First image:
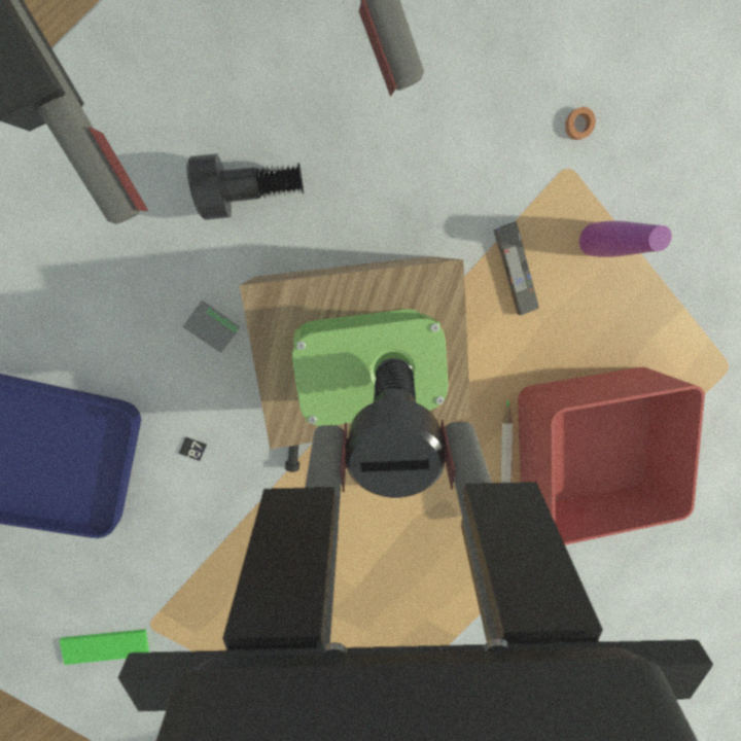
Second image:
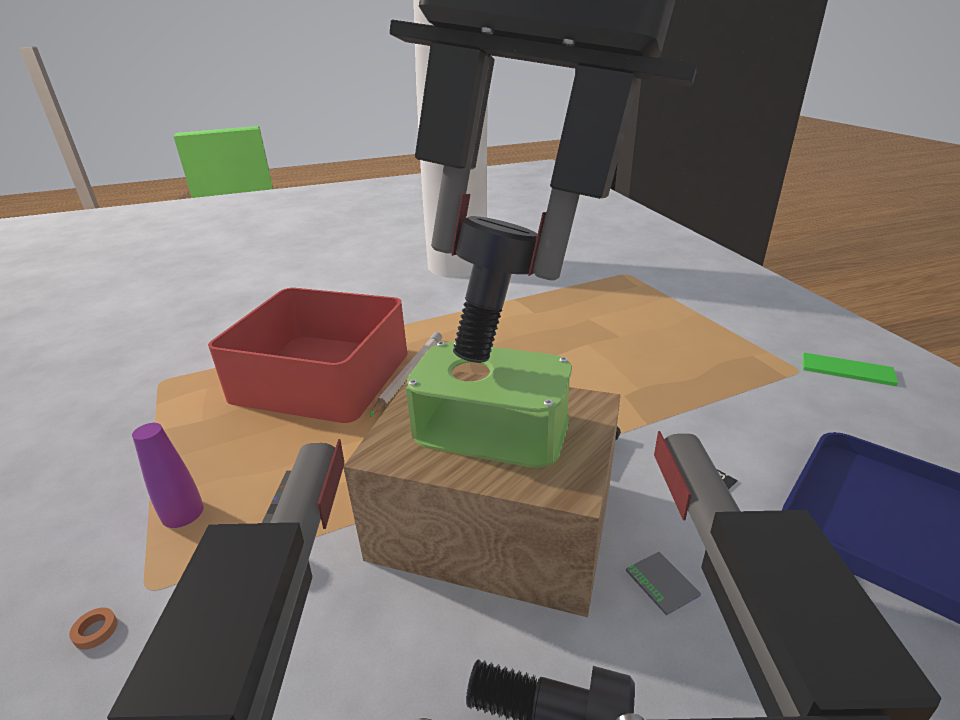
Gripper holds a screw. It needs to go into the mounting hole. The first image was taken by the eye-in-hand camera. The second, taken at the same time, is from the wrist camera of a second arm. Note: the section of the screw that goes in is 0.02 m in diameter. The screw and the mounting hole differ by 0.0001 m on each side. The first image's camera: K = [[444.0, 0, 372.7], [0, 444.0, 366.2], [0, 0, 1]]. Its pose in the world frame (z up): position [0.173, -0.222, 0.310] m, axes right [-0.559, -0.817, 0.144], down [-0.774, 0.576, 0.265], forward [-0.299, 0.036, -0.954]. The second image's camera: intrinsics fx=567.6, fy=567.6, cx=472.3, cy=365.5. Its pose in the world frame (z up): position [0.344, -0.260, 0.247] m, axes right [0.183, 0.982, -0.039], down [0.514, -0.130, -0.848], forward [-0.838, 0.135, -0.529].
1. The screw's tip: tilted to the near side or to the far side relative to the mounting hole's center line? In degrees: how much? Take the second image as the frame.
9.1° to the near side
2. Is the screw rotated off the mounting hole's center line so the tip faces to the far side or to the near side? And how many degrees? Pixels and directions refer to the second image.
9.1° to the near side
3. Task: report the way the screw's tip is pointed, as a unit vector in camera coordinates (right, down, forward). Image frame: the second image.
[-0.23, 0.90, 0.37]
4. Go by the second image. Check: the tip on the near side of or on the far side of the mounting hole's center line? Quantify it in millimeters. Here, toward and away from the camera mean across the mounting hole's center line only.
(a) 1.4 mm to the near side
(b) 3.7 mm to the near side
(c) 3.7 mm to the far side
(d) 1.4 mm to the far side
a
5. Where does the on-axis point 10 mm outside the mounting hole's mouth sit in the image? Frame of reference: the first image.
(396, 376)
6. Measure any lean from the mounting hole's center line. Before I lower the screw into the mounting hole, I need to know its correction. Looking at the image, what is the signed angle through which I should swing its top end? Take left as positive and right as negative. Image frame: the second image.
15.7°
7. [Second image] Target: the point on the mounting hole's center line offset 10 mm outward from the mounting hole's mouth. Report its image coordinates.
(469, 352)
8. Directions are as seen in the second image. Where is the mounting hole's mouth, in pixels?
(470, 369)
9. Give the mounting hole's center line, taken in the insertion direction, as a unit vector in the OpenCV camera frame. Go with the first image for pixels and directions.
[-0.14, -0.26, 0.95]
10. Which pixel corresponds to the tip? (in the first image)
(394, 374)
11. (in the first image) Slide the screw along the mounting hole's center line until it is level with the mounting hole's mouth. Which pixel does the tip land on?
(391, 369)
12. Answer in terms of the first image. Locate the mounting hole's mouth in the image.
(392, 370)
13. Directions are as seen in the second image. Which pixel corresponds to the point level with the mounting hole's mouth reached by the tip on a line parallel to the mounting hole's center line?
(471, 370)
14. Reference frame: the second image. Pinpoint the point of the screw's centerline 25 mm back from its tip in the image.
(482, 309)
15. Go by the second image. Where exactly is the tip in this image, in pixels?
(470, 355)
